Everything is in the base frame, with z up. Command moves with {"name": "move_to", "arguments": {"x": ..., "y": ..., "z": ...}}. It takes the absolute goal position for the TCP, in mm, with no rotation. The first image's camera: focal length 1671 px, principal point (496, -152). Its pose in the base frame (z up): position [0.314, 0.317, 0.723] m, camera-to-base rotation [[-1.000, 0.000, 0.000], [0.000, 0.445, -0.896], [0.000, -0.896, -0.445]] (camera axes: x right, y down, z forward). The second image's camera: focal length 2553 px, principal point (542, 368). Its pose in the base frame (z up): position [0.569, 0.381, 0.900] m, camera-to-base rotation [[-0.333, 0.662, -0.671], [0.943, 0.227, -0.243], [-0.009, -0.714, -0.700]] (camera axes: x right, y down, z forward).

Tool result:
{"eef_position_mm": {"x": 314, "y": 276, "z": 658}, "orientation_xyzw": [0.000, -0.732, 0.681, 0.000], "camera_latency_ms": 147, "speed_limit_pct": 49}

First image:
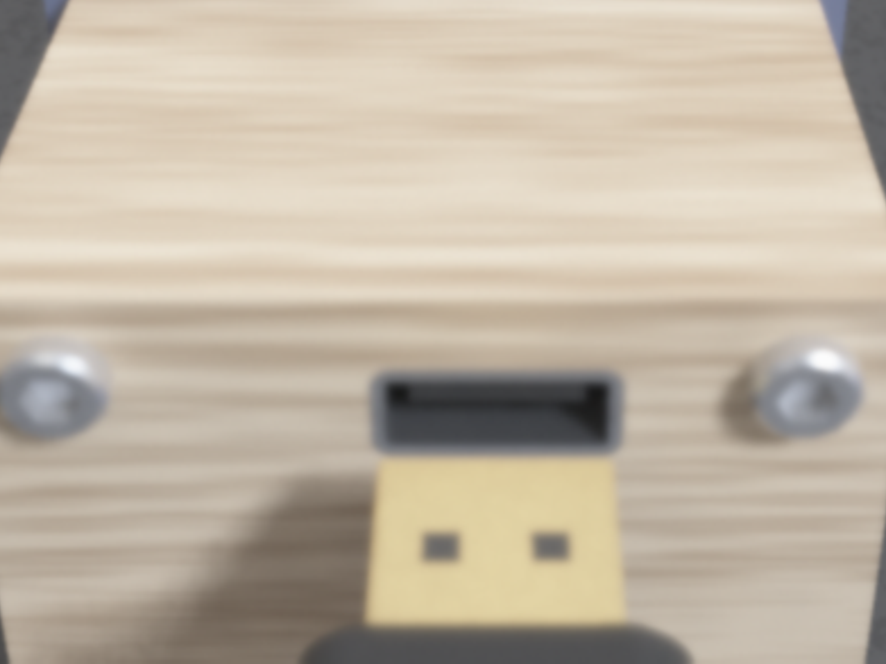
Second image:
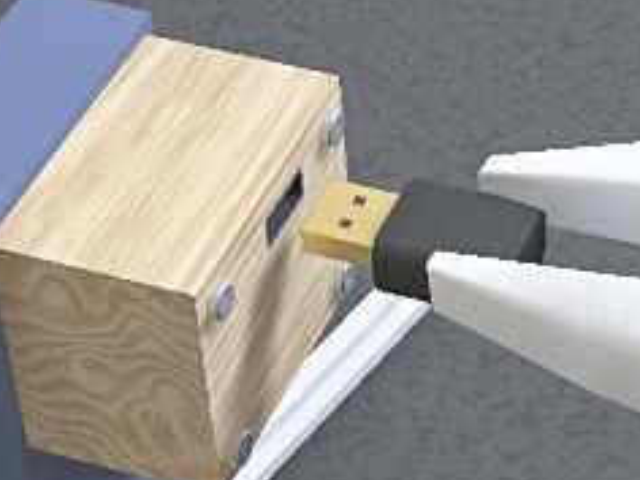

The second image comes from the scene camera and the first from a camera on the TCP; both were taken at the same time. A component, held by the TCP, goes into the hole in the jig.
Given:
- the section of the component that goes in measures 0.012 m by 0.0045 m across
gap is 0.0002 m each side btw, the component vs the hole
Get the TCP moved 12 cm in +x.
{"name": "move_to", "arguments": {"x": 434, "y": 276, "z": 658}}
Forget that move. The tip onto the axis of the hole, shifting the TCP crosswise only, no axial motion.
{"name": "move_to", "arguments": {"x": 314, "y": 276, "z": 658}}
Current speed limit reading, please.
49%
